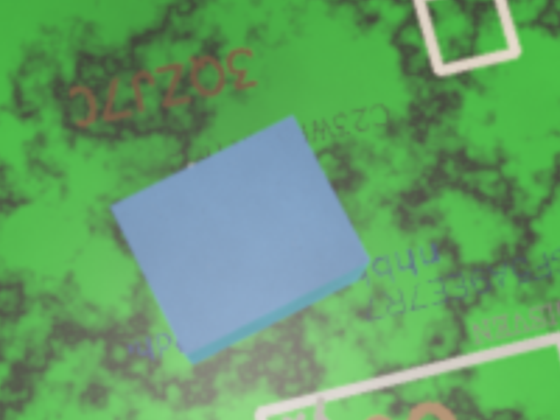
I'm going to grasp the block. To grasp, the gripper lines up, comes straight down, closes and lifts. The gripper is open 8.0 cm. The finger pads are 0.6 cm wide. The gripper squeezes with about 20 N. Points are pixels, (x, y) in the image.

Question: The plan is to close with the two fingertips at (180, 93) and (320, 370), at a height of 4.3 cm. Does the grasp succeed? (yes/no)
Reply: no
